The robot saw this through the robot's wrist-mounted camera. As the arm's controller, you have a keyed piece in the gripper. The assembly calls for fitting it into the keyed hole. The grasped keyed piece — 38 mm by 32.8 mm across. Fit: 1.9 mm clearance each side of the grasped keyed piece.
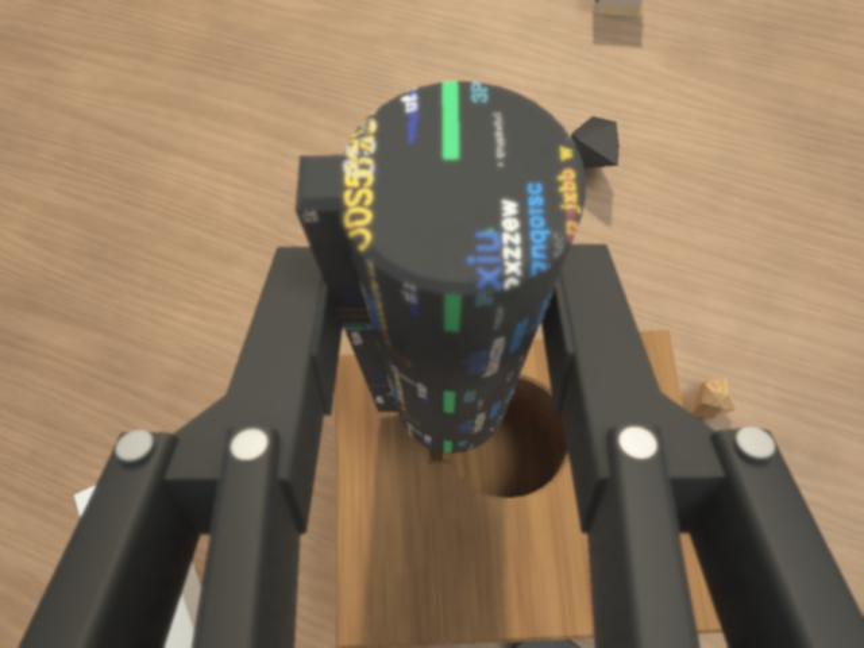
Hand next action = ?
Tilt the keyed piece's top 4.5° to the left, pivoting on its tip. Roll it 2.7° anticlockwise, as seen from its top. Shift the keyed piece 16.3 mm to the right and 10.0 mm toward the bottom of the picture. Then guide it straight in.
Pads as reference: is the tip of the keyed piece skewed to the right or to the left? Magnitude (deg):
0.0°
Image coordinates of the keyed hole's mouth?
[507, 434]
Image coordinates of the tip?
[451, 399]
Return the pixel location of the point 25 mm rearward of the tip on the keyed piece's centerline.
[452, 375]
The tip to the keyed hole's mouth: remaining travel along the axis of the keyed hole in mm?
Unclear when looking along the axis: about 0 to 13 mm. A look from the side would help.
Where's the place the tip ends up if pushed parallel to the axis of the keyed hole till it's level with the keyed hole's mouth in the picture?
[452, 403]
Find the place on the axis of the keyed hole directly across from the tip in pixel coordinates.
[507, 431]
